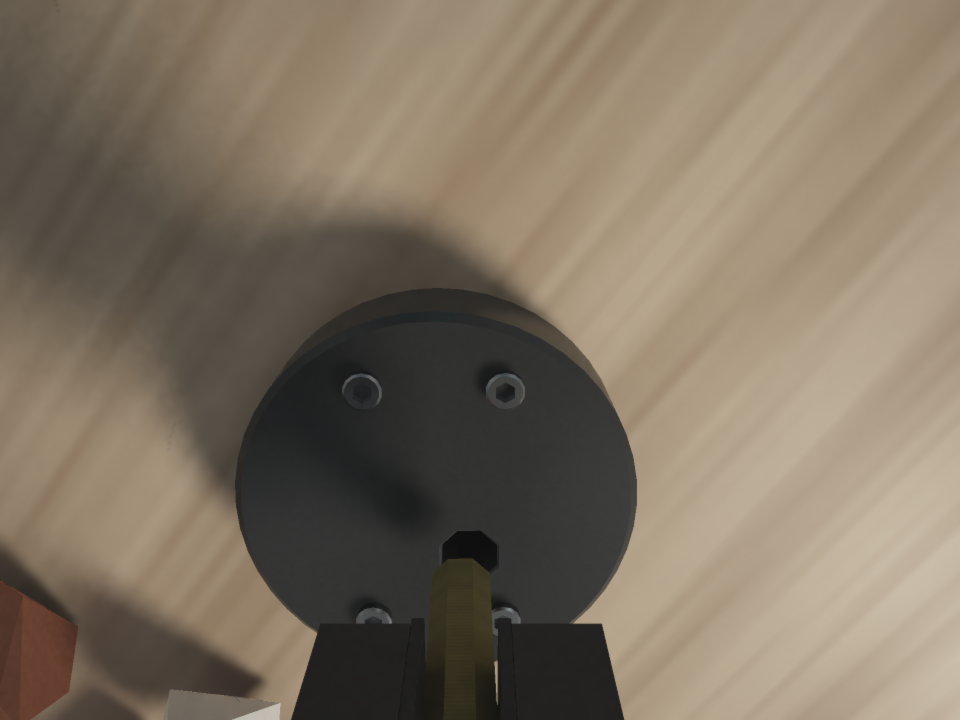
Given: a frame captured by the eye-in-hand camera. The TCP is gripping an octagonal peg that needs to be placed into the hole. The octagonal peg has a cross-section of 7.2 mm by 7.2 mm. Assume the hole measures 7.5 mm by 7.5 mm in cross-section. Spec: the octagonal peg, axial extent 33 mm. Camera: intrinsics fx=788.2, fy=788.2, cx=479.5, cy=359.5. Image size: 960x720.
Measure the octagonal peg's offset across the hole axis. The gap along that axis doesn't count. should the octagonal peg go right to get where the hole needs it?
yes
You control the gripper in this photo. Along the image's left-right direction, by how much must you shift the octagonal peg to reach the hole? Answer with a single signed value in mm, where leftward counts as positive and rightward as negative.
-1.0 mm
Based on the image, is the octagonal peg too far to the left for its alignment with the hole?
Yes
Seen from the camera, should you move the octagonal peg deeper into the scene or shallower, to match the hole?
Deeper
